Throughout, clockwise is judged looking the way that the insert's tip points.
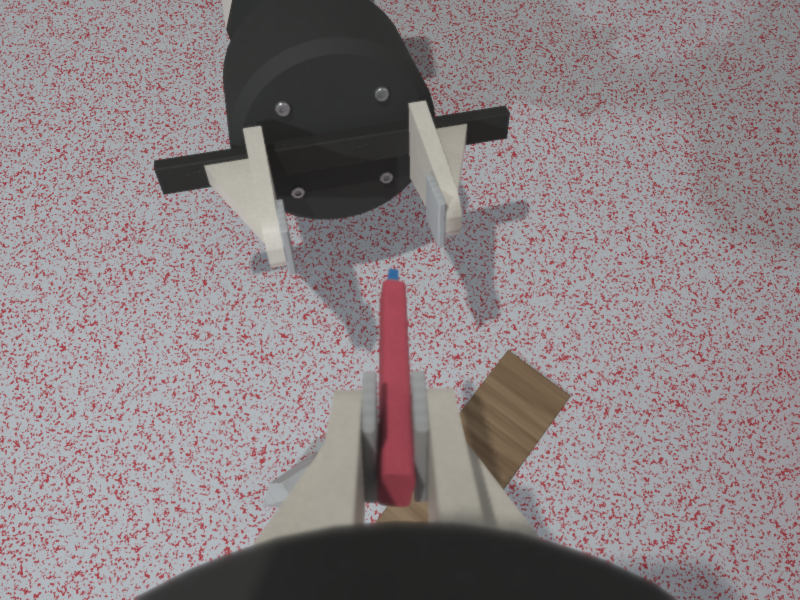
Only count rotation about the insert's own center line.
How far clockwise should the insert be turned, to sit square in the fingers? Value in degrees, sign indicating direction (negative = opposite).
-9

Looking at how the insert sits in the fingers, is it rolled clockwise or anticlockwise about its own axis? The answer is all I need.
Clockwise

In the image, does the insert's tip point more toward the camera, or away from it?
Away
